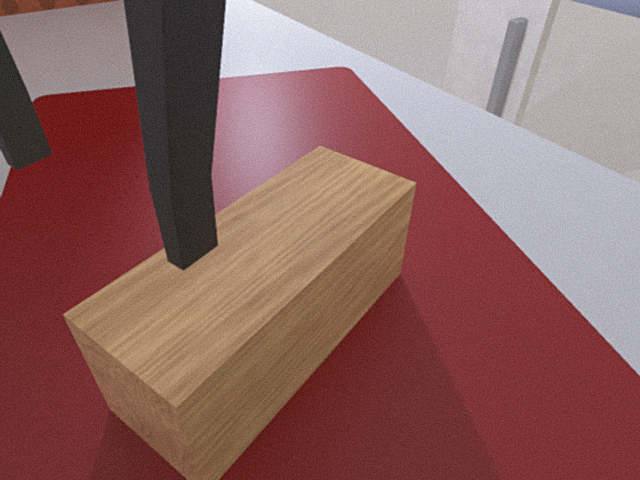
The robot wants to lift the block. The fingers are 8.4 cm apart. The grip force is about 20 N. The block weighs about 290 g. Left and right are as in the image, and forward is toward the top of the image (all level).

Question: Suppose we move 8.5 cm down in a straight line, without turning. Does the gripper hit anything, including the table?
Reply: Yes.
